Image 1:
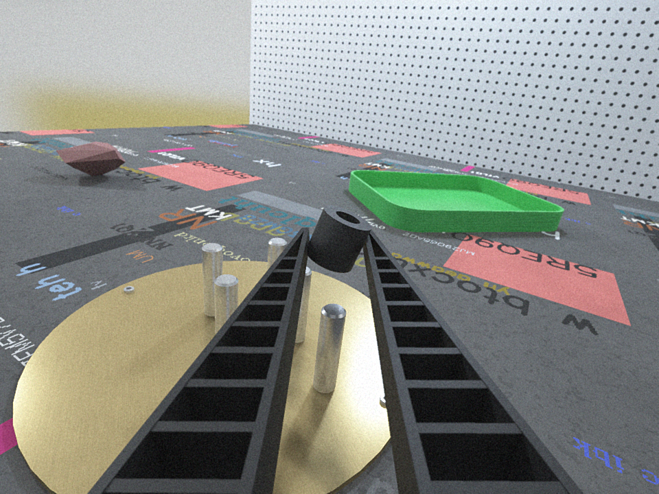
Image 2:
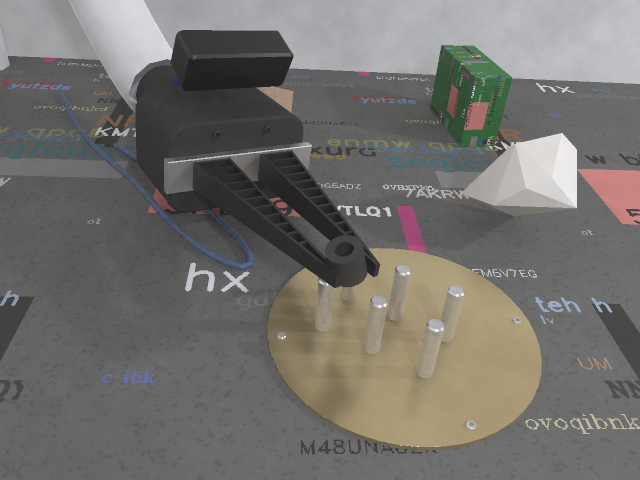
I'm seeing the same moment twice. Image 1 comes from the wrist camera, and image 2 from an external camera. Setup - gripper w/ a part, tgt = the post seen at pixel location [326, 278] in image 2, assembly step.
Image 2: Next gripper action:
Tilt the part's rear end 12.4° right and 11.1° to the far side, pivoting on its lower end. Shift the part 11 mm left and 9 mm to the far side. Then guide it straight on.
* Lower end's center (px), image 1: (328, 259)
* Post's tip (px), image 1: (334, 309)
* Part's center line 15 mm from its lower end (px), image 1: (344, 224)
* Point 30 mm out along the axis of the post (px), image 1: (344, 230)
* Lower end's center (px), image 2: (349, 273)
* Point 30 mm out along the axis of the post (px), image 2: (330, 232)
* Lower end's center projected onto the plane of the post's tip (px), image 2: (347, 291)
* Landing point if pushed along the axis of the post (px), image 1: (325, 288)
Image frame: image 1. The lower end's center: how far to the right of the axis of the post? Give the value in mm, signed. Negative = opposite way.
-4
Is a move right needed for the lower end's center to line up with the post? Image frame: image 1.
Yes
